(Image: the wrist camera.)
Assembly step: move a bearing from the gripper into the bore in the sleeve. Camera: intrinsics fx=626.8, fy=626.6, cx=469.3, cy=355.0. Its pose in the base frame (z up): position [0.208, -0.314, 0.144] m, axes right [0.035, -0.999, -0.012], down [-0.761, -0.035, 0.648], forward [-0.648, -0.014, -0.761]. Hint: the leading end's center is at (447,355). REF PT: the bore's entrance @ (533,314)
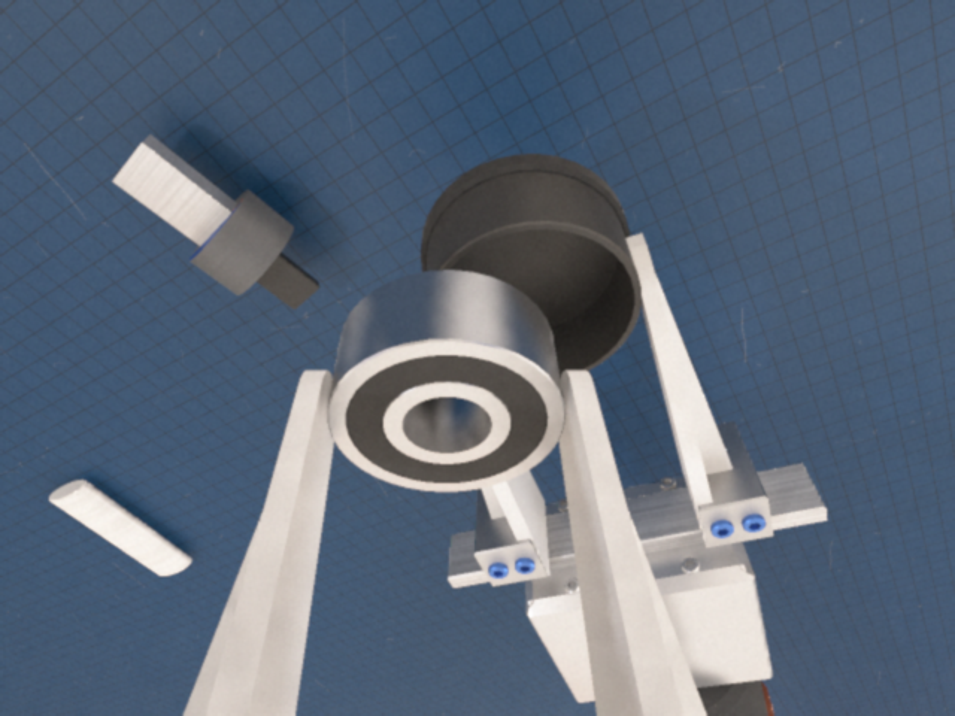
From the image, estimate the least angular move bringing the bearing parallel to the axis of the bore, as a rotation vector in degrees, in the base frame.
[0, 0, 0]

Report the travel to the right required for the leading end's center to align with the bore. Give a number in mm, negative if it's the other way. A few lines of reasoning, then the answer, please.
Leading end at (447,355), bore at (533,314)
Gap along the axis ≈ 11.9 mm
Pushed straight in, it lands at (447,315)
Its miss has a component of 85.6 px to the left
Scale that way ≈ 4.88 px/mm
Offset = 85.6 / 4.88 = 17.5 mm
So: 17.5

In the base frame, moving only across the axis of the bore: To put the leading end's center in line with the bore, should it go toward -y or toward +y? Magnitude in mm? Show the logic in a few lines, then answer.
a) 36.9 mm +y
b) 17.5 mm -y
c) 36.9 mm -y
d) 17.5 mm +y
Move to the right ≈ 17.5 mm, along [0.11, -0.99, -0.03]
Move further from the camera ≈ 1.7 mm, along [-0.99, -0.11, -0.08]
y: 17.5 × -0.99 + 1.7 × -0.11 = -17.5 mm
So: b

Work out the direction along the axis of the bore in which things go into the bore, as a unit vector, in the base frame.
[0.07, 0.04, -1.00]

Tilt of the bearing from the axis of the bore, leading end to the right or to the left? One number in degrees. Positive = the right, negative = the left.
0

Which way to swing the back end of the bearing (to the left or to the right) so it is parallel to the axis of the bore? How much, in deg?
0°

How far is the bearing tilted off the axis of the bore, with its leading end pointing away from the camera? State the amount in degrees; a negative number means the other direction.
0

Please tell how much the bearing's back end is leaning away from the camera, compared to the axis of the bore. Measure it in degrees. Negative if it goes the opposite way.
0

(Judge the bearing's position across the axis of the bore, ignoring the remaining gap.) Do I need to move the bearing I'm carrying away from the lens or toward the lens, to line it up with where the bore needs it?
I need to move it away from the lens.

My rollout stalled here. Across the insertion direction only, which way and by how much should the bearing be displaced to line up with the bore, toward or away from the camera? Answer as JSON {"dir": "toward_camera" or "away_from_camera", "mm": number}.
{"dir": "away_from_camera", "mm": 1.7}

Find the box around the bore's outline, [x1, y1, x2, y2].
[433, 229, 634, 382]

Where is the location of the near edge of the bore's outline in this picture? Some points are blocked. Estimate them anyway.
(532,229)

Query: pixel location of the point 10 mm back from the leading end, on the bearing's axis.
(447,395)

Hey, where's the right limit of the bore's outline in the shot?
(634,307)

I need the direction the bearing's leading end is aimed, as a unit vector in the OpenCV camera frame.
[-0.02, -0.70, 0.71]

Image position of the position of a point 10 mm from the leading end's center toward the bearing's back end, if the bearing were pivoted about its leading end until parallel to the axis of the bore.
(447,395)
